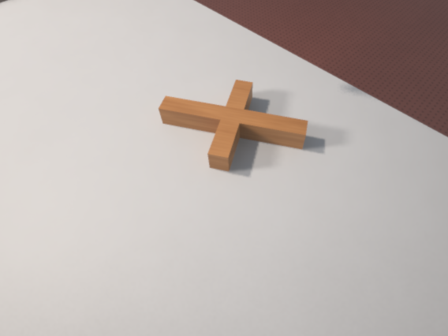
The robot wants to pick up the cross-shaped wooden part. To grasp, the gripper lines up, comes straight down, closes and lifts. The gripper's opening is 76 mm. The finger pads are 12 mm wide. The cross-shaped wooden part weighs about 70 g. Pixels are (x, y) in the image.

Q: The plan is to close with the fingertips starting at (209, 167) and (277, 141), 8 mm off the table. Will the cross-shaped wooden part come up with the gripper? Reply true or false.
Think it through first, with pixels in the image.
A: Way in: a finger hits the cross-shaped wooden part at (286, 131).
Answer: false
